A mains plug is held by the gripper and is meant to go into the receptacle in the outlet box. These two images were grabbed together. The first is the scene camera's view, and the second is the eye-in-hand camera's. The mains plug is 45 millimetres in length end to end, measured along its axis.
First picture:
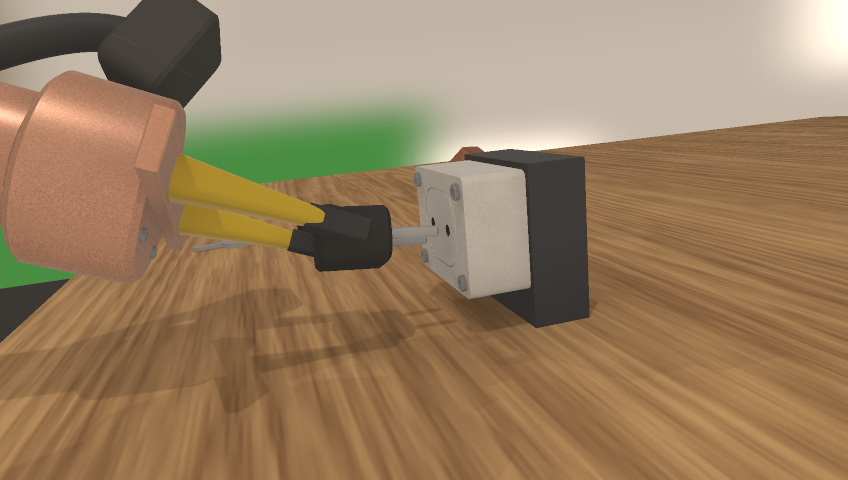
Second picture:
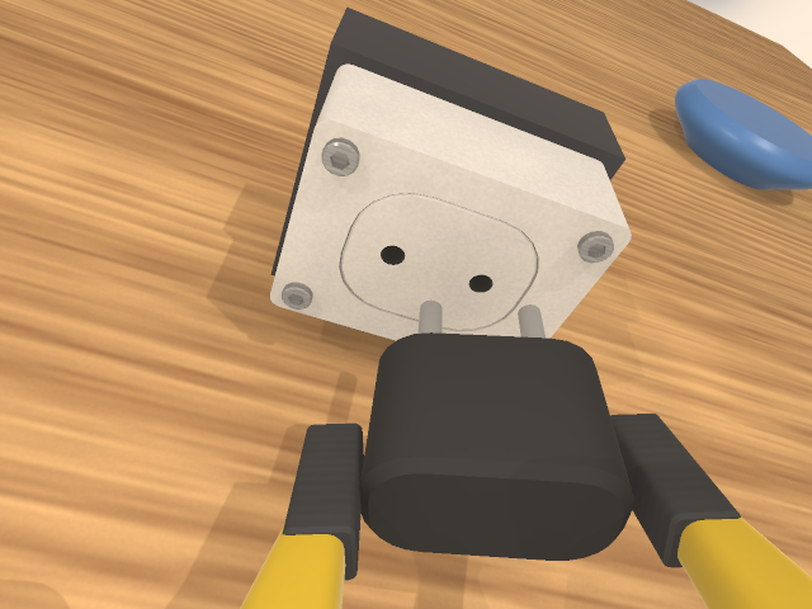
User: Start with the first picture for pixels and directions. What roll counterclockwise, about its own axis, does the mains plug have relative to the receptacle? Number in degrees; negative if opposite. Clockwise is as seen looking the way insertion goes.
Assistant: 20

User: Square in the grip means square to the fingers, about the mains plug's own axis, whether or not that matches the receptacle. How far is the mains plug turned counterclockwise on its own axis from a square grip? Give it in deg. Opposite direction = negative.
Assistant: -1

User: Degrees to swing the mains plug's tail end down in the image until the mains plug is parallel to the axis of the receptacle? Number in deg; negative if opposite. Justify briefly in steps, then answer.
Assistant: Tip at (431, 235)
30 mm back along its center line: (354, 239)
If it were straight, that would be at (355, 246)
The difference has a component of 7.8 px up in the image
At about 2.64 px/mm, that's 7.8 / 2.64 = 3.0 mm
Its tail end leans asin(3.0 / 30) = 6° that way, so its tip points down in the image
=> 6

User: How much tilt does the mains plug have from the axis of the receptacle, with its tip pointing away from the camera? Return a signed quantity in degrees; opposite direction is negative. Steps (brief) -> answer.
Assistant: If it were straight, the mains plug would be seen about 74° from end-on
It's seen about 76° from end-on
Its tail end leans 76 - 74 = 2° away from the camera, so its tip points toward the camera
=> -2

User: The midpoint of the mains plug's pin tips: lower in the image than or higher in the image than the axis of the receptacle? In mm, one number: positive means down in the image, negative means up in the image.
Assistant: 2.9

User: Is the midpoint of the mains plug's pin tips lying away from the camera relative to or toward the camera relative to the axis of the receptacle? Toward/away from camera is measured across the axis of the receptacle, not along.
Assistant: Toward

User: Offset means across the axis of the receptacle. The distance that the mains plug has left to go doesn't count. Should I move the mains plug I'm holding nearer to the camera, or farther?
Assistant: I should move it farther.

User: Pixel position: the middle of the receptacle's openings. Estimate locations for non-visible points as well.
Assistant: (440, 226)

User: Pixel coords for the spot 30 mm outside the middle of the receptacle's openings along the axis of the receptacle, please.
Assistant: (368, 237)

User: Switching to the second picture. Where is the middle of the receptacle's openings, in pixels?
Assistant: (437, 269)

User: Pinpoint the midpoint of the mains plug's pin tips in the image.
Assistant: (479, 309)

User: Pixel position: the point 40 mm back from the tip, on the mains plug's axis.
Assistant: (490, 488)

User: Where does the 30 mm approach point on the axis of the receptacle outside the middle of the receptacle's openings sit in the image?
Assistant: (434, 389)

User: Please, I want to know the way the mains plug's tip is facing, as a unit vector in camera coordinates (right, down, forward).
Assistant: [0.07, -0.61, 0.79]

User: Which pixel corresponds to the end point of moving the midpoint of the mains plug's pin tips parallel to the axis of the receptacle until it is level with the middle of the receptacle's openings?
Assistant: (478, 286)

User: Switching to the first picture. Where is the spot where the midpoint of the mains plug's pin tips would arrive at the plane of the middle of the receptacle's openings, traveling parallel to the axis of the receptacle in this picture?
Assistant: (447, 232)

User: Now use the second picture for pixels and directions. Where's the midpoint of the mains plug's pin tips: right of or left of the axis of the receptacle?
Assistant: Right

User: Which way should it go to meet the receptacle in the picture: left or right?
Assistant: Left
